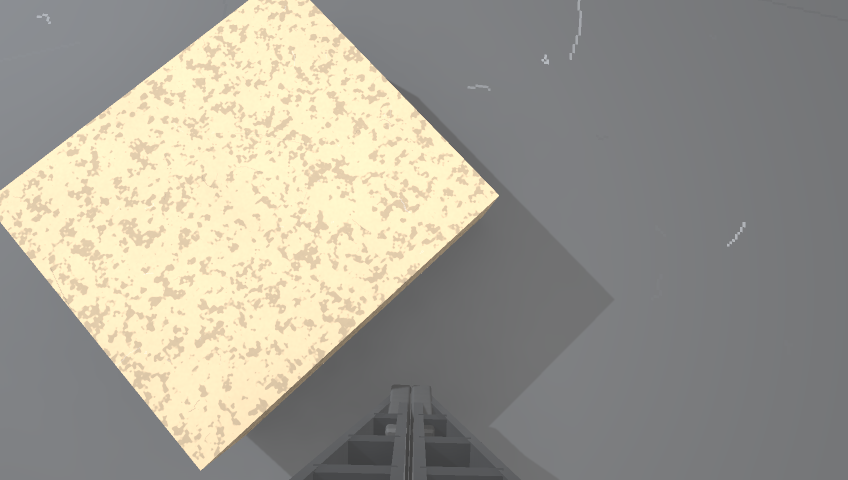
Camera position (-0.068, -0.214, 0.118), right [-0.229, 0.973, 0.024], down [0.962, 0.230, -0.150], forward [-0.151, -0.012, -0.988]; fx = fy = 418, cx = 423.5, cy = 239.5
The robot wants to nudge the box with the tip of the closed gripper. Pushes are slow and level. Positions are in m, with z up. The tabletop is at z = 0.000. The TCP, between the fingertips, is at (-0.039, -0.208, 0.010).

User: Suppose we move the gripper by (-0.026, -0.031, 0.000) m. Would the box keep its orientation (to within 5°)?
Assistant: Yes
